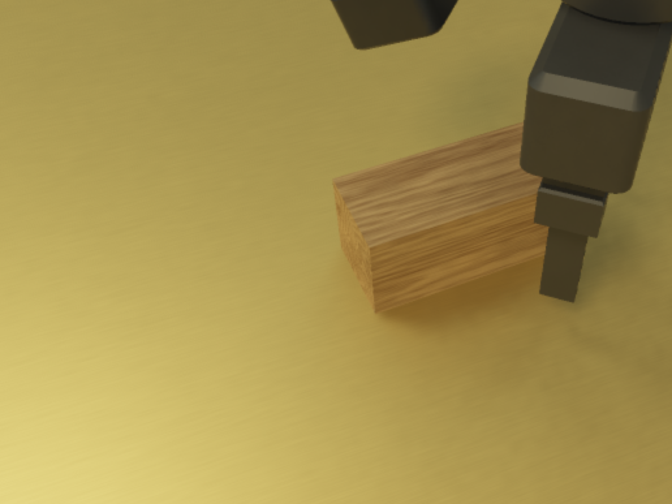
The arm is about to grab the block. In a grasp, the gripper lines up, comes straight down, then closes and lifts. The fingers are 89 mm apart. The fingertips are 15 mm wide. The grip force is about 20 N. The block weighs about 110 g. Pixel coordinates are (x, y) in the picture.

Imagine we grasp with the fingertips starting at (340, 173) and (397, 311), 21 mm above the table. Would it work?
Yes.
